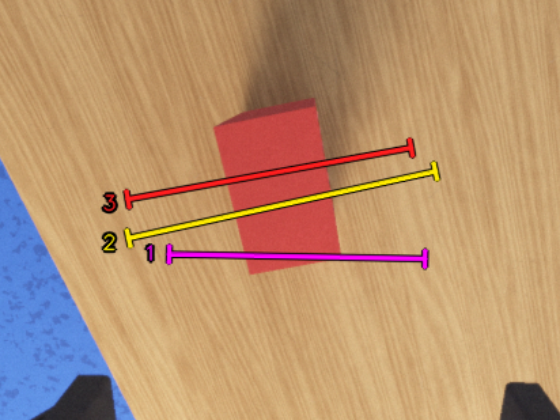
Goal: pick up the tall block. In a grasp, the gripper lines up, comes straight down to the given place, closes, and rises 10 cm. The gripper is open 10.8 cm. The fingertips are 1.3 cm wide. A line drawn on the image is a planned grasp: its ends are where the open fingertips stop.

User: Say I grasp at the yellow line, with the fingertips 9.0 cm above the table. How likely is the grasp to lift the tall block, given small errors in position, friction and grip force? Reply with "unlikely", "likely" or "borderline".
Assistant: unlikely
